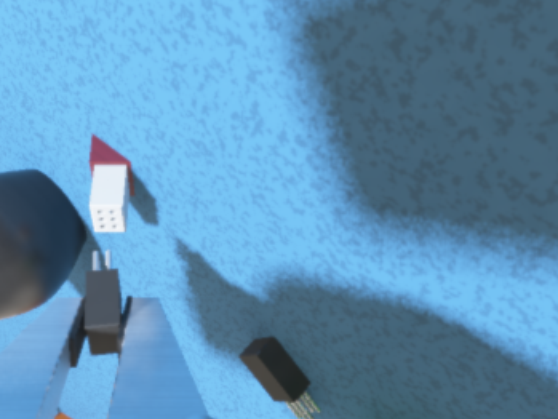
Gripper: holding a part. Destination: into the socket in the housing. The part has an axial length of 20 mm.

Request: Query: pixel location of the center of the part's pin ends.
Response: (103, 260)
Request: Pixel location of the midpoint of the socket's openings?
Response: (108, 219)
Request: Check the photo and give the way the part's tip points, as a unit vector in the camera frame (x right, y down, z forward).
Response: [-0.12, -0.65, 0.75]
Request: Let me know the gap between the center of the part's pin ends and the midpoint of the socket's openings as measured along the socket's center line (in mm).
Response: 10.4 mm
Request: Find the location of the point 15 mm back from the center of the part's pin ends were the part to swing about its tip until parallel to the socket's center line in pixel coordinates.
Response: (96, 328)
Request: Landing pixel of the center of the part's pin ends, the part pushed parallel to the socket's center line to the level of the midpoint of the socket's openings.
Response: (108, 219)
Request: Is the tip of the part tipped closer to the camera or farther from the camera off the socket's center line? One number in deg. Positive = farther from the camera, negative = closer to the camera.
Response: 10.5
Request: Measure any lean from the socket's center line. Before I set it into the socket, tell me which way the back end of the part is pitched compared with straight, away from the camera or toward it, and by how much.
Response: Toward the camera by 10.5°
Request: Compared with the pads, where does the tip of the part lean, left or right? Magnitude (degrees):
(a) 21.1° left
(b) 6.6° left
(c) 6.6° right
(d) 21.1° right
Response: b
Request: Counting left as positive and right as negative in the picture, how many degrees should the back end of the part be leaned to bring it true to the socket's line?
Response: 4.9°
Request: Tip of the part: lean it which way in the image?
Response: Right
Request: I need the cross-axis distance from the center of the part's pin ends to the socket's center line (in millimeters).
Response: 0.1 mm
